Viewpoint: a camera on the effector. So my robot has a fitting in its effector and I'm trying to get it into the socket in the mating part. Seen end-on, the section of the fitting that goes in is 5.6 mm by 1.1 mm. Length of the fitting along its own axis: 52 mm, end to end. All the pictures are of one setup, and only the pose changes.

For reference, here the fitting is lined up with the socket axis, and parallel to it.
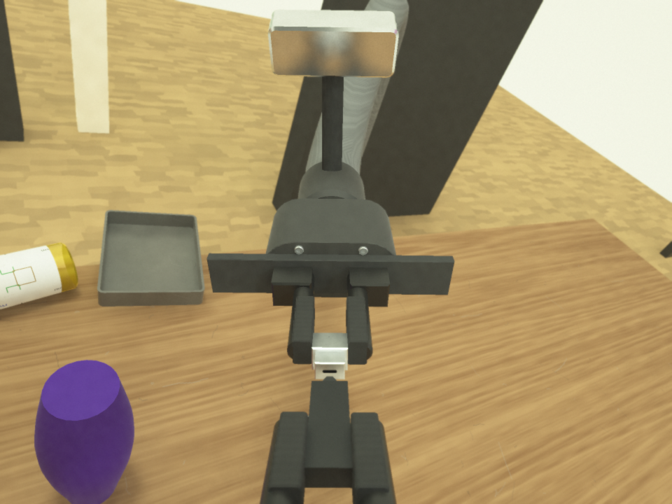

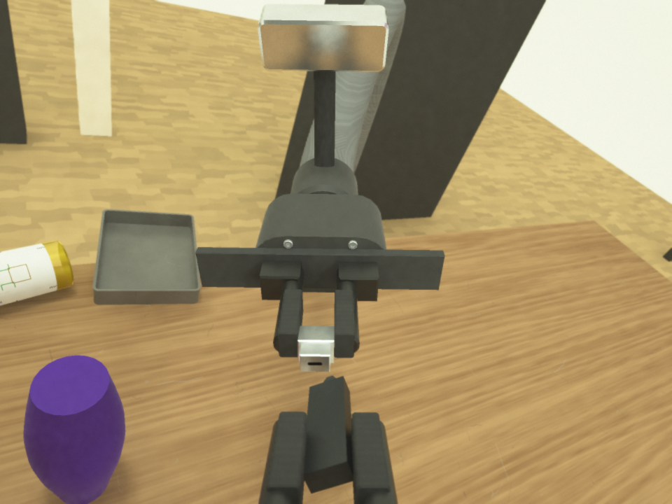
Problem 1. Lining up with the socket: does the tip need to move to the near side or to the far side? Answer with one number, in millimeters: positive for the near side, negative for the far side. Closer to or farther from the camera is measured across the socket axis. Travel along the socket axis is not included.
4

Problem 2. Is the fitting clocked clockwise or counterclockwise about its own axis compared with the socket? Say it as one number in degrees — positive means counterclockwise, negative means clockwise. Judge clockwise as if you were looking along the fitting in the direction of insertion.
21

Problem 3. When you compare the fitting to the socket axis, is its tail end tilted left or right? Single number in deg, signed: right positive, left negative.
0

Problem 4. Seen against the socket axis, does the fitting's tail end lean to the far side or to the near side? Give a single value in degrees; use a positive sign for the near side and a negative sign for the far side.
0

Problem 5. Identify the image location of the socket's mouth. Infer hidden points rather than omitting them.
(314, 363)

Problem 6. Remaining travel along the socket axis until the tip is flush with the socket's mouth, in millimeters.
3 mm
